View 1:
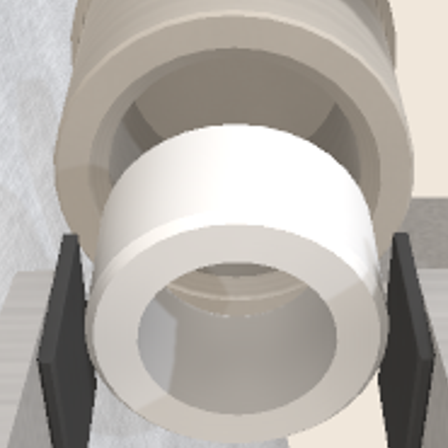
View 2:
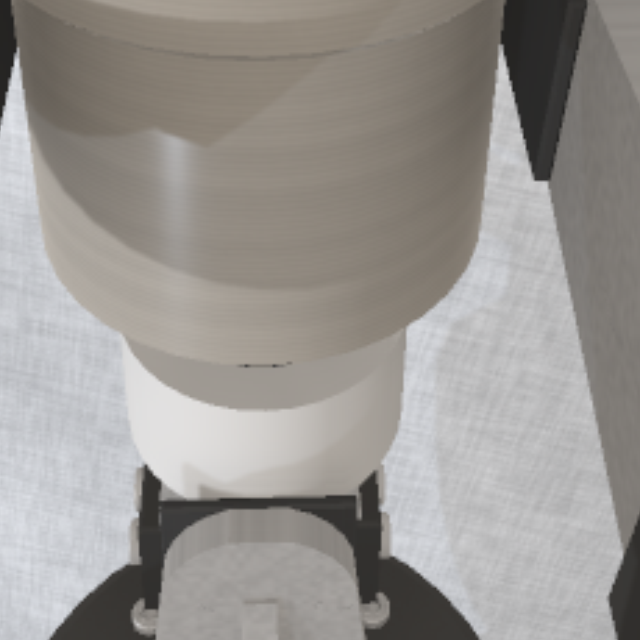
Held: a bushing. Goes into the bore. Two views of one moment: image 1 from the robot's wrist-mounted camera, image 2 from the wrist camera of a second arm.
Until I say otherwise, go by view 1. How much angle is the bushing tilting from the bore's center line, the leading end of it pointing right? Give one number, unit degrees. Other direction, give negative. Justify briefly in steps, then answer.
Leading end at (237, 246)
10 mm back along its center line: (237, 308)
If it were straight, that would be at (237, 308)
The difference has a component of 0.2 px left
At about 10.73 px/mm, that's 0.2 / 10.73 = 0.0 mm
Its tail end leans asin(0.0 / 10) = 0° that way
Answer: 0
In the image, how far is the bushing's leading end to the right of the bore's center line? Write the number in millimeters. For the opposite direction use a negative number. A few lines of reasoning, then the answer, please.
Leading end at (237, 246), bore at (235, 185)
Gap along the axis ≈ 11.4 mm
Pushed straight in, it lands at (236, 185)
Its miss has a component of 1.1 px right
Scale that way ≈ 9.23 px/mm
Offset = 1.1 / 9.23 = 0.1 mm
Answer: 0.1
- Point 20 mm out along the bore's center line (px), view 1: (236, 298)
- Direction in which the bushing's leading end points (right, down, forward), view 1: [-0.04, -0.66, 0.75]
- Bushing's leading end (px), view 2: (263, 293)
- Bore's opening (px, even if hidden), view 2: (262, 199)
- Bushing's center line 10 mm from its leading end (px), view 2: (264, 367)
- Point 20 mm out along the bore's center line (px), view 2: (264, 356)
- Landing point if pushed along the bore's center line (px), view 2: (262, 200)
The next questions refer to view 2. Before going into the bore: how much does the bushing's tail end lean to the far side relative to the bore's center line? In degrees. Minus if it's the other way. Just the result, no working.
0
